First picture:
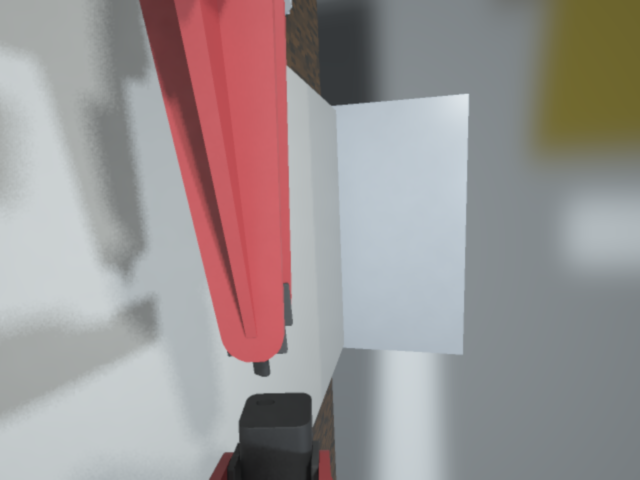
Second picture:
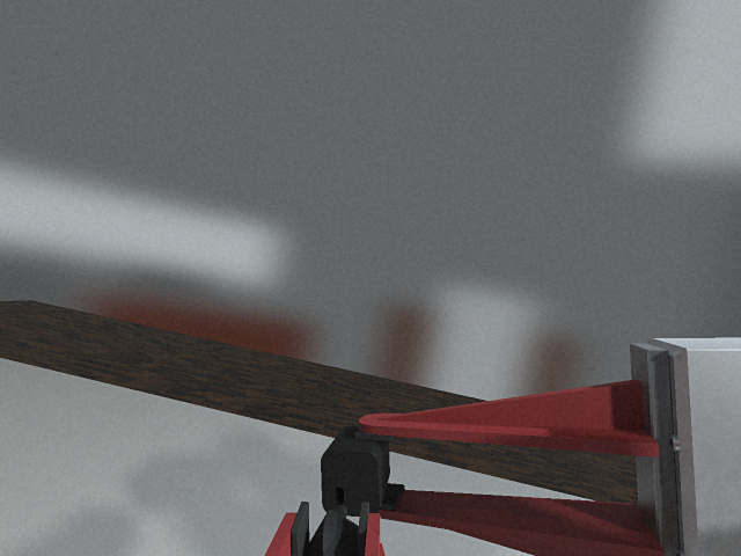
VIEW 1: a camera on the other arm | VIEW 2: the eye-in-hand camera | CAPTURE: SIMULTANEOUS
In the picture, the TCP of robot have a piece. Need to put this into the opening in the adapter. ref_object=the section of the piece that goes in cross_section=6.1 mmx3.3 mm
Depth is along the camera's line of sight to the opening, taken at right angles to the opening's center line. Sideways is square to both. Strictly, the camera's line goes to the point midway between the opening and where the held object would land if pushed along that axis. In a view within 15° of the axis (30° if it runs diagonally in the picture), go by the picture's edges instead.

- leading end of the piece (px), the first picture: (262, 373)
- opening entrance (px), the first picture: (265, 402)
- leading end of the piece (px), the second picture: (340, 513)
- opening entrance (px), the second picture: (339, 496)
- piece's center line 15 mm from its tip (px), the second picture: (334, 542)
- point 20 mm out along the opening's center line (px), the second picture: (323, 526)
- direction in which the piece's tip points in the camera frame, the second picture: [0.04, -0.02, 1.00]
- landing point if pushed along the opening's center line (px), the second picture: (348, 496)
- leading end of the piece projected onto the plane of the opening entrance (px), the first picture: (263, 407)

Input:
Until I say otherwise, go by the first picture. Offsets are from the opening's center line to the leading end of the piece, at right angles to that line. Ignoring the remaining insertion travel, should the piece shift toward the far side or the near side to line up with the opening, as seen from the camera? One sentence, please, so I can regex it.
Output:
It should shift toward the far side.

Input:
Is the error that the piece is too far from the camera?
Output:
No

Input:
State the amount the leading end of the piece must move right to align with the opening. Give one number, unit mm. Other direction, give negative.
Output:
0.5

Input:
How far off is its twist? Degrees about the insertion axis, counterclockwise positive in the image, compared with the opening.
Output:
-32.3

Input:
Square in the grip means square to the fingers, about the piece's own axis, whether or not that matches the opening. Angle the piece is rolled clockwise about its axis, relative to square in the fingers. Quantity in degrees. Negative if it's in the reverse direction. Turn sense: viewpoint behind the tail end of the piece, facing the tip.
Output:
30.7

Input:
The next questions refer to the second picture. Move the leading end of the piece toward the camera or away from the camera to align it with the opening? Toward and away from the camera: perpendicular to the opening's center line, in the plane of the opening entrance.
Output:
away
